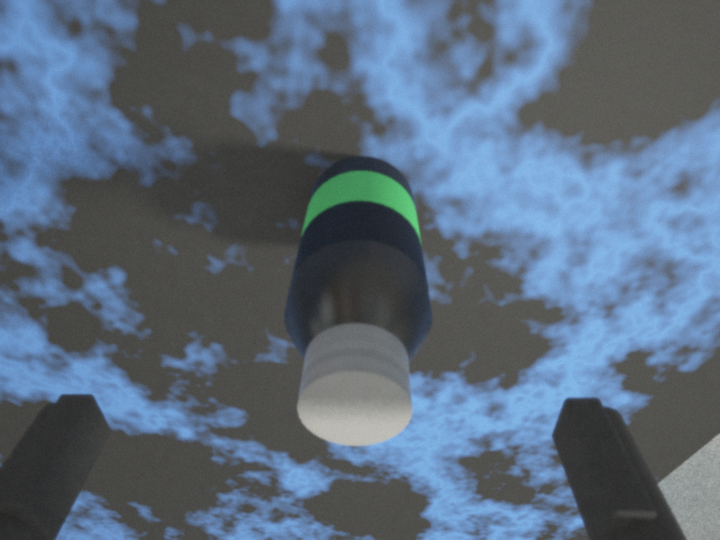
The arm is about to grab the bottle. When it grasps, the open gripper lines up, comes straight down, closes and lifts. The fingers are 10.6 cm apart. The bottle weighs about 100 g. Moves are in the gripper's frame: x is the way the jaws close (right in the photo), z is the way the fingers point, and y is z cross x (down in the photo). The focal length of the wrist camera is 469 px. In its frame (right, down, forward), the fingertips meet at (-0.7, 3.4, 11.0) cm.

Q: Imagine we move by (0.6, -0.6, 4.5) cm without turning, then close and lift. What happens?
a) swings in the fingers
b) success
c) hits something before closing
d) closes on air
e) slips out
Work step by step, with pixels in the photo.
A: Open fingertips: (184, 281) and (532, 282)
Their height above the table: 6.8 cm
Way in: clear.
The fingers overlap it by 4.1 cm from their tips.
Width at the pads: 4.3 cm
Once gripped, the pads press on it about 5° from head-on.
Weight: about 100 g
Center of mass: (359, 267), 0.9 cm horizontally from the middle of where it's gripped
The pads can hold that.
Answer: b
